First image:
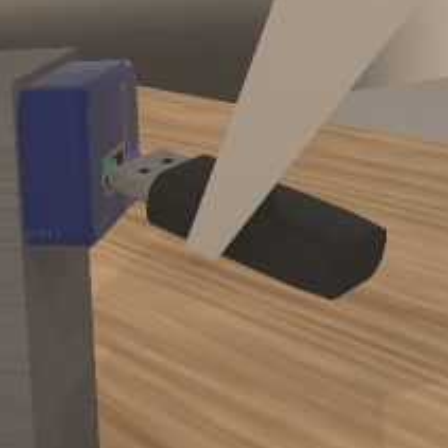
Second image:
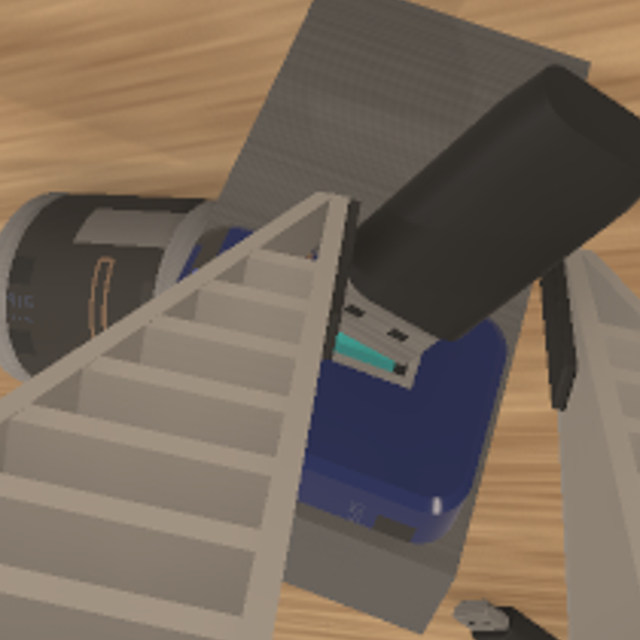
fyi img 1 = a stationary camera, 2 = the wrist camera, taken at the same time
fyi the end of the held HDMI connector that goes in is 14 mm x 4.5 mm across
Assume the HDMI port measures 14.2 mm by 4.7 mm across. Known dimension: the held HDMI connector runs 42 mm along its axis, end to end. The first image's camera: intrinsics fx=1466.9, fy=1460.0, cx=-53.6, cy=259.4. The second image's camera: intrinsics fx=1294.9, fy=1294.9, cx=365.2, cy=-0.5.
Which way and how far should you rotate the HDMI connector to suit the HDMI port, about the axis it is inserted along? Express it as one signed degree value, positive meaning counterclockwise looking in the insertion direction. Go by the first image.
-9°

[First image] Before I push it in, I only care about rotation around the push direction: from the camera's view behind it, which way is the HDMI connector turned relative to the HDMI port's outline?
Counterclockwise

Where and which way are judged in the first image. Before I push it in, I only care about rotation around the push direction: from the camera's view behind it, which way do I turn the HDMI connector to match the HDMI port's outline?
Clockwise

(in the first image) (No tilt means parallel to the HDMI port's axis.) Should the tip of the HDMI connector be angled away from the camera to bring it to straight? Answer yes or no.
no

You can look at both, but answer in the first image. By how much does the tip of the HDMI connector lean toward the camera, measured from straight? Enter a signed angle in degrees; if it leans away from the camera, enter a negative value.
-23°

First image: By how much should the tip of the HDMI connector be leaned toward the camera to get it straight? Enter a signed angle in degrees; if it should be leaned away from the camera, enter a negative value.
23°

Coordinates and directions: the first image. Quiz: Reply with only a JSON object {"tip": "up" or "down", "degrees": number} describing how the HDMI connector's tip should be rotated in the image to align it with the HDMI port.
{"tip": "down", "degrees": 20}
